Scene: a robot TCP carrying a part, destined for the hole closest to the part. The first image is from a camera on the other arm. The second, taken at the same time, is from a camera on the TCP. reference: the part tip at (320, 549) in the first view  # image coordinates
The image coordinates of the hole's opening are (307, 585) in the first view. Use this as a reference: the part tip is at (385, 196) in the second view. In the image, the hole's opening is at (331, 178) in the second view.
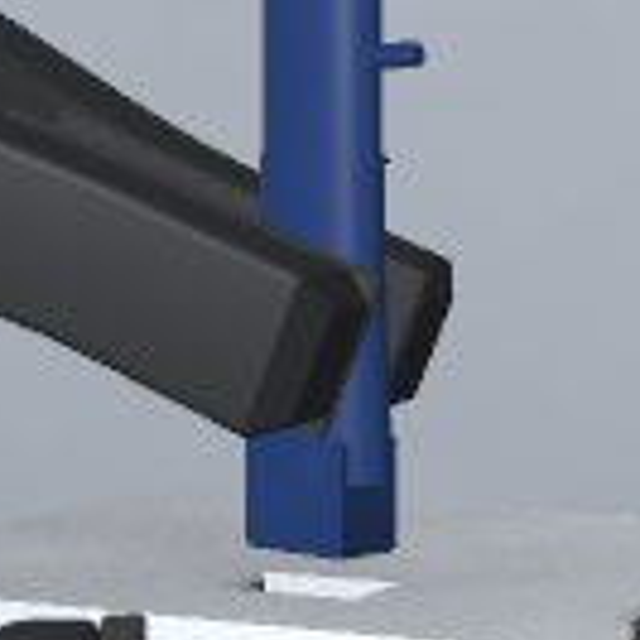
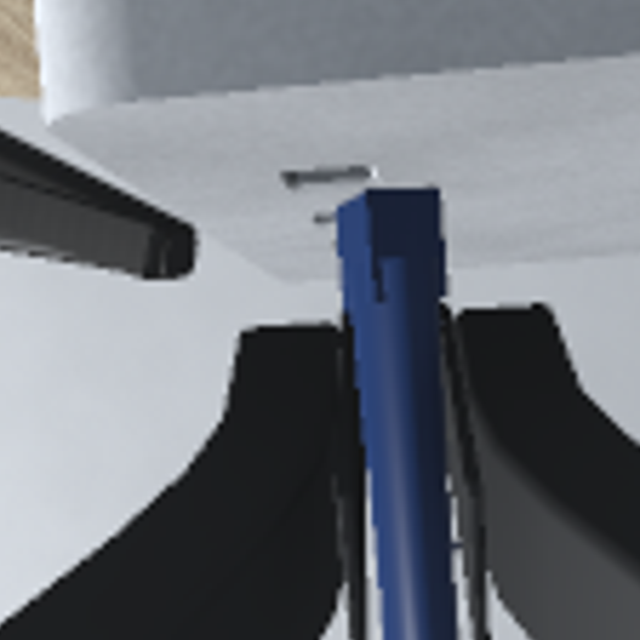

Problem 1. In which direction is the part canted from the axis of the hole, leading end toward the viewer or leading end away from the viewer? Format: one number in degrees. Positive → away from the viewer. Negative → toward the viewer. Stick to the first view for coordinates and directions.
0

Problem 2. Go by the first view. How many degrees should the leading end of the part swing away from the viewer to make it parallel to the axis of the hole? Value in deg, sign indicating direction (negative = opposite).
0

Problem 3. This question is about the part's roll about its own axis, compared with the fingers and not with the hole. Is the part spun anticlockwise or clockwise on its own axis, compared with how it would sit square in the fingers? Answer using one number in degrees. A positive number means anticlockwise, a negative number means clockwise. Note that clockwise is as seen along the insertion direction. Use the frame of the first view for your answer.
-17

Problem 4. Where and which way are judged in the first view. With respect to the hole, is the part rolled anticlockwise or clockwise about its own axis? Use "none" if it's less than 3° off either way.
clockwise

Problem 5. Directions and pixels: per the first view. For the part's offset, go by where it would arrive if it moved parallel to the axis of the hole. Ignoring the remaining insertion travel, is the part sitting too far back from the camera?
Yes.
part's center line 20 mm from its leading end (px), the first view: (321, 263)
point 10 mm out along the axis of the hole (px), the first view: (307, 440)
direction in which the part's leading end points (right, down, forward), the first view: [0.02, 0.99, 0.16]
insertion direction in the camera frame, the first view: [0.02, 0.99, 0.16]
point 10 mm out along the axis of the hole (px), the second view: (341, 309)
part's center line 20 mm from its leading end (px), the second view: (406, 459)
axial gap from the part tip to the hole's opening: 2 mm
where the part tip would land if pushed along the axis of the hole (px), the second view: (383, 172)
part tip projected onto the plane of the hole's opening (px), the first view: (320, 574)
